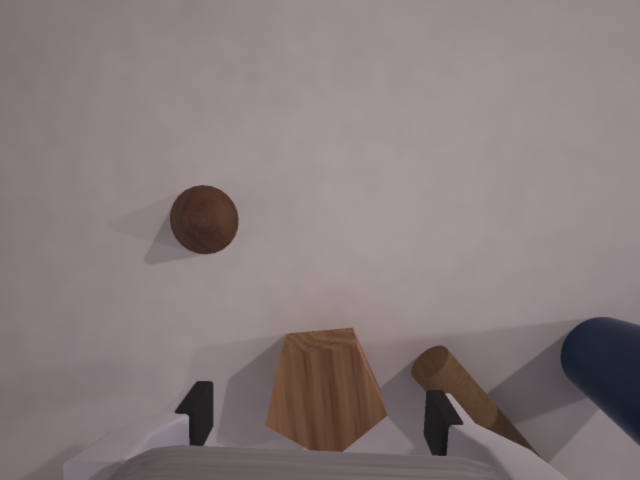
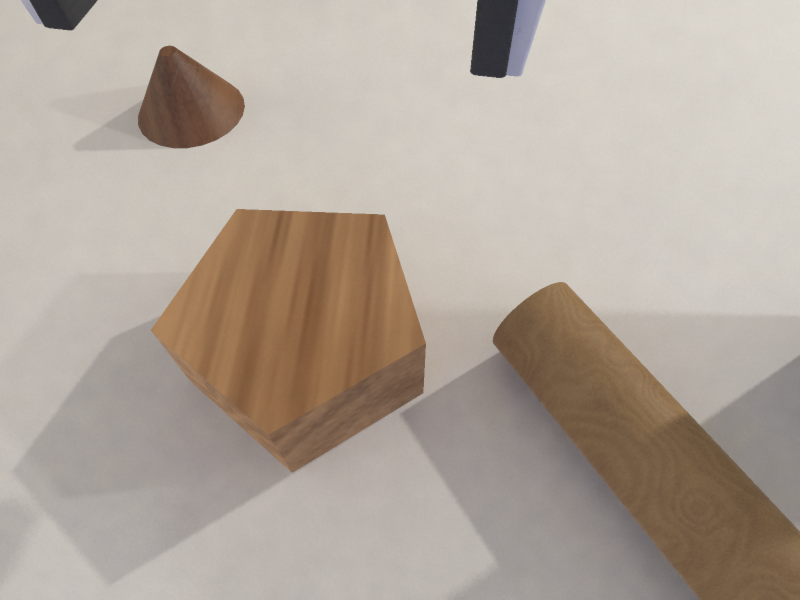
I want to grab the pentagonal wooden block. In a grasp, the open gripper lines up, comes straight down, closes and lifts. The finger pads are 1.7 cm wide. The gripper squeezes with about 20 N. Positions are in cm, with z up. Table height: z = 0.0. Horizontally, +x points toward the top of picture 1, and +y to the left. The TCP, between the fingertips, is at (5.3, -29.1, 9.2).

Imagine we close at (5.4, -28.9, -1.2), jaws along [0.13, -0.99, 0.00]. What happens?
A finger hits the table on the way in.
